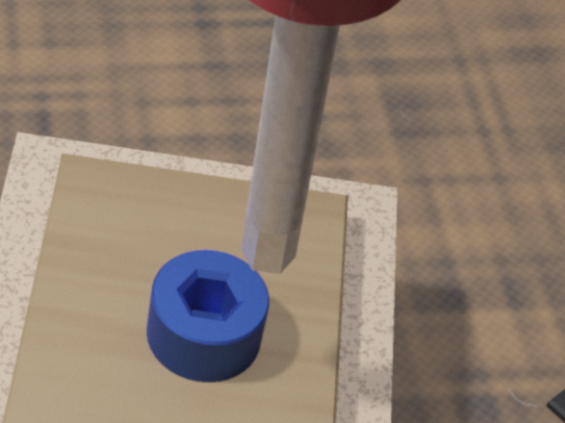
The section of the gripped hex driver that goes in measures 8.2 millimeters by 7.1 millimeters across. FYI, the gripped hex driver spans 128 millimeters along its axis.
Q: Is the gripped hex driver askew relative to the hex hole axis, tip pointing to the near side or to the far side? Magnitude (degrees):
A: far side, 1°
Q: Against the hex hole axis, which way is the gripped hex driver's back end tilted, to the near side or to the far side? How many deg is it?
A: near side, 1°
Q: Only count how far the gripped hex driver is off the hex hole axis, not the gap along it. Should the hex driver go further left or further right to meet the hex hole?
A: left
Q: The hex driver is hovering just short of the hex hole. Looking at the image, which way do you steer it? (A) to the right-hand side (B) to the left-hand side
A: B
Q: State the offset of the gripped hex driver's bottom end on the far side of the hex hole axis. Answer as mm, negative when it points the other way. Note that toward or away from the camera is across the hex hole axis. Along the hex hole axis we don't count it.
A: -3
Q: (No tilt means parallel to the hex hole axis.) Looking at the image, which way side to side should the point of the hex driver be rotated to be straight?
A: Left
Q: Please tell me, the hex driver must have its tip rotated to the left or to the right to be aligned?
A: To the left.
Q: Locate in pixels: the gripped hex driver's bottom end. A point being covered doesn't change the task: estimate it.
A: [267, 255]
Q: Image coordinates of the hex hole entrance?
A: [210, 294]
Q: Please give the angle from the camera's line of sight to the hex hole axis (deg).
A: 38°
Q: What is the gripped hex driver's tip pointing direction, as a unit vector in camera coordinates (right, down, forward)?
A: [-0.01, 0.66, 0.75]
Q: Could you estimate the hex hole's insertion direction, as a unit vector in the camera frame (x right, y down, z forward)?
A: [-0.04, 0.67, 0.74]
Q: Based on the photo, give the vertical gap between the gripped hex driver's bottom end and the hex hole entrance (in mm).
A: 16 mm
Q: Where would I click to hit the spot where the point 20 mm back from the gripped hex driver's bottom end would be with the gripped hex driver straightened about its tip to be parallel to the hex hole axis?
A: [287, 166]
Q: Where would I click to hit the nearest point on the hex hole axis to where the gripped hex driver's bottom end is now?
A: [222, 229]
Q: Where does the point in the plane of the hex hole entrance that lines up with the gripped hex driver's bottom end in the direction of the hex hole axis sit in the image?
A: [253, 319]
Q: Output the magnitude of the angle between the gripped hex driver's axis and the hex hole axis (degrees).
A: 2°
